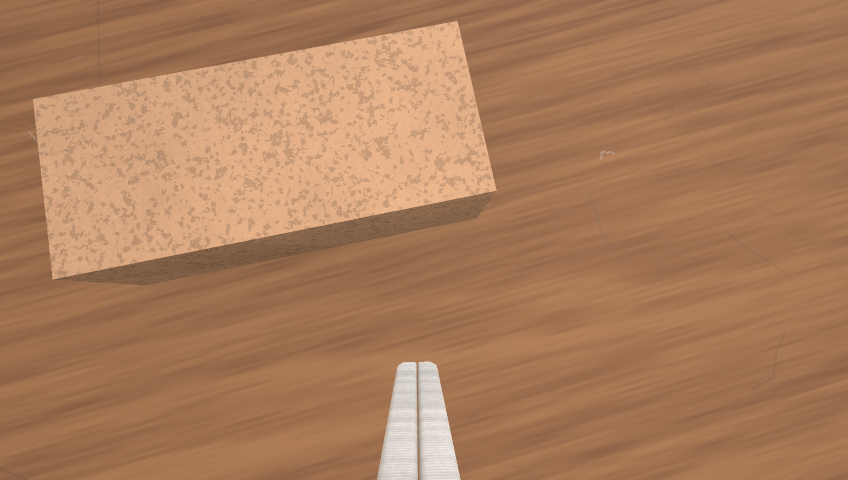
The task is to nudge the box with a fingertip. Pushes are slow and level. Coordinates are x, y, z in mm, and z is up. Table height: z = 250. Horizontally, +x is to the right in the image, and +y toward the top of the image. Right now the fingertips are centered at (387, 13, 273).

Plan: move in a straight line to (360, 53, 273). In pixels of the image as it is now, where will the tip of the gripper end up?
(291, 185)

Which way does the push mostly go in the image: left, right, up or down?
up

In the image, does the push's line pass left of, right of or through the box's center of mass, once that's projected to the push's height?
Through it

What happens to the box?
It slides along with almost no turn.

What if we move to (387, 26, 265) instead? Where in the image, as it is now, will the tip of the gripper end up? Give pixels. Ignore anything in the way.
(417, 313)
